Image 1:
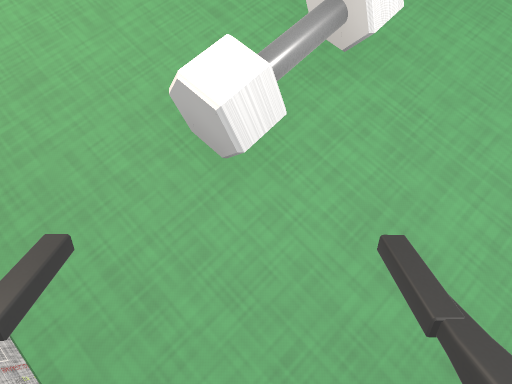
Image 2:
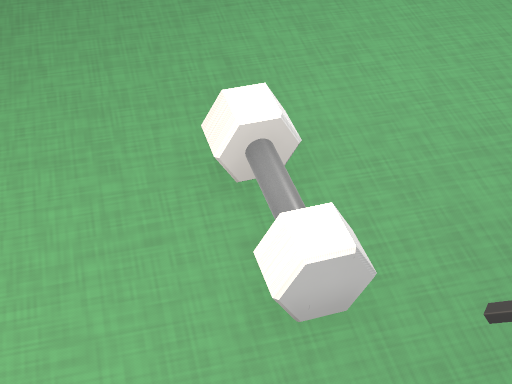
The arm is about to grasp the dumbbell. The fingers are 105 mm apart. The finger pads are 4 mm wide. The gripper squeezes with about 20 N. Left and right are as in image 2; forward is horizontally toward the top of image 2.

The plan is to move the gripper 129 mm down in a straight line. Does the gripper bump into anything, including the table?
Yes.
